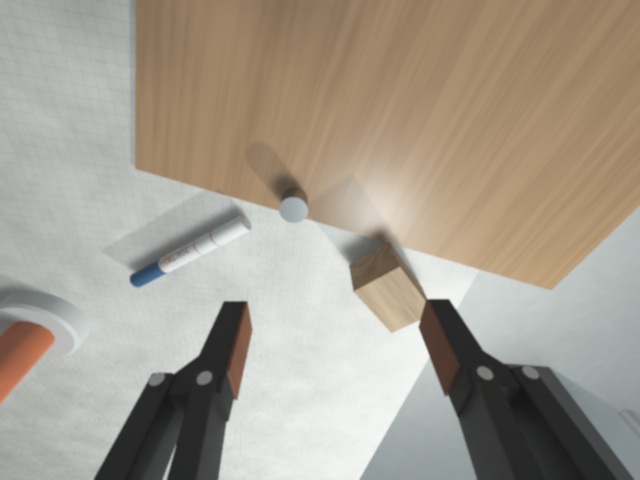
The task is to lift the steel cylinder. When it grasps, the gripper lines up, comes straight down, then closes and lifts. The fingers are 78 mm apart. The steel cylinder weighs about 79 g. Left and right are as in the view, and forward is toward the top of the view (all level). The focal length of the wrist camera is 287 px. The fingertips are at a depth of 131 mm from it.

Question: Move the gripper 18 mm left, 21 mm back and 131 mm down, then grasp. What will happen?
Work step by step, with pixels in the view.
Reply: Open fingertips: [260, 218] and [349, 217]
Their height above the table: 18 mm
Way in: clear.
The fingers overlap it by 3 mm from their tips.
Width at the pads: 24 mm
Once gripped, the pads press on it head-on.
Weight: about 79 g
Center of mass: [294, 205], 6 mm horizontally from the middle of where it's gripped
The pads can hold that.
Answer: It's held firmly, and lifts cleanly.

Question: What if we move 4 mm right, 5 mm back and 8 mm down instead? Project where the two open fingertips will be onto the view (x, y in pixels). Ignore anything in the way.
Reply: [262, 308] and [422, 306]

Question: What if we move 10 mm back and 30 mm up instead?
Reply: [239, 393] and [441, 389]

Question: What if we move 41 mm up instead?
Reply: [227, 410] and [460, 405]

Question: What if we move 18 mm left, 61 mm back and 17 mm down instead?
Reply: [238, 363] and [364, 361]

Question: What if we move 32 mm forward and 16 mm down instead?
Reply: [246, 237] and [423, 236]

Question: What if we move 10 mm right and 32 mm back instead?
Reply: [278, 358] and [429, 355]

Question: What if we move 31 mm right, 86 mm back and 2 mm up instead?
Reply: [319, 415] and [445, 412]

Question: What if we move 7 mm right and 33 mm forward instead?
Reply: [258, 255] and [456, 254]
